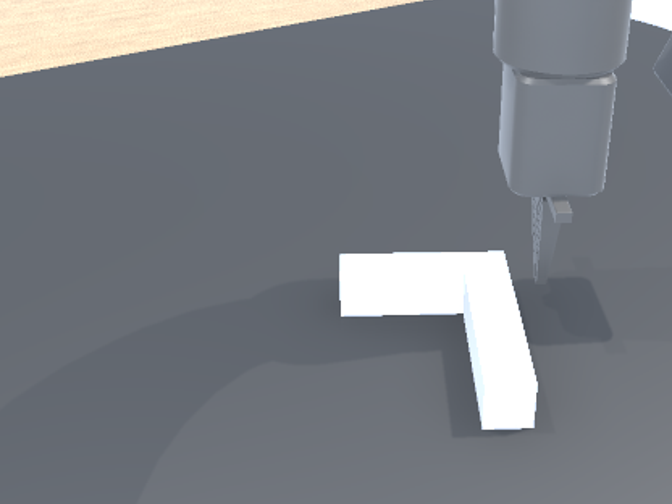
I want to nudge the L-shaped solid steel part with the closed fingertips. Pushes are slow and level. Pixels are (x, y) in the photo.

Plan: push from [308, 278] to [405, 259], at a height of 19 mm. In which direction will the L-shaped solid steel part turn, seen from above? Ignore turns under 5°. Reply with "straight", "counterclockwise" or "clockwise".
clockwise

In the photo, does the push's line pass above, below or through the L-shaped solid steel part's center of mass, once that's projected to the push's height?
Above it

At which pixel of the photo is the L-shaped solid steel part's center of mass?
[460, 314]

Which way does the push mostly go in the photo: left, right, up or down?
right
